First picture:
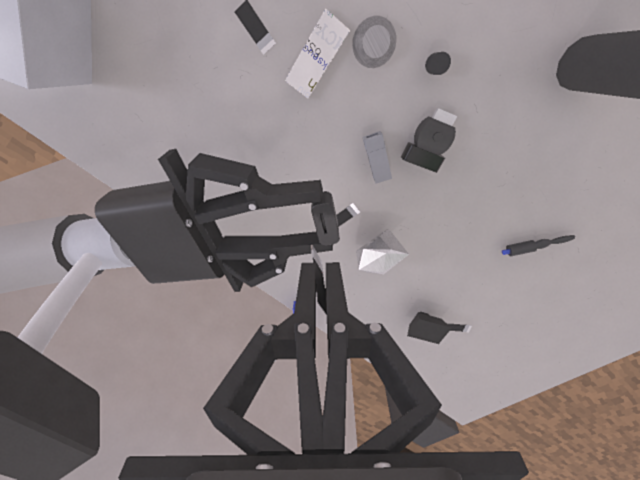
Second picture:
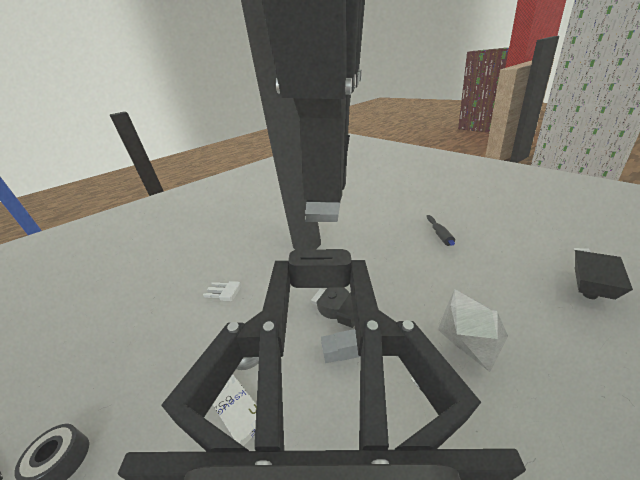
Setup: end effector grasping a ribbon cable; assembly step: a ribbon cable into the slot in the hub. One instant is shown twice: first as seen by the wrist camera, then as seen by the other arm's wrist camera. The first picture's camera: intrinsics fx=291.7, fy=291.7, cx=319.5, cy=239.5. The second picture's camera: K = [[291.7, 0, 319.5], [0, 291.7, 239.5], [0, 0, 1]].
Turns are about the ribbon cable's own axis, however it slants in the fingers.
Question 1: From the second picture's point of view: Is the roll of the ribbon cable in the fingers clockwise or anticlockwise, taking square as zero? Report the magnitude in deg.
Anticlockwise, 20°
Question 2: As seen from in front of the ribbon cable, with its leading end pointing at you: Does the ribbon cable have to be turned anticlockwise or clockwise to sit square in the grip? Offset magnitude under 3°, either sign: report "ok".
Anticlockwise
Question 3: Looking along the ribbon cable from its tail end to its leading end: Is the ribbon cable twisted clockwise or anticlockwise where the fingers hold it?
Anticlockwise
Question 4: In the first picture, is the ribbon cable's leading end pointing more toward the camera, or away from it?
Away
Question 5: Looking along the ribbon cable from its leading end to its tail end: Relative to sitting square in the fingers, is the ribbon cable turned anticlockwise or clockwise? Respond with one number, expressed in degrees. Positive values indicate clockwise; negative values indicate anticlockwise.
20
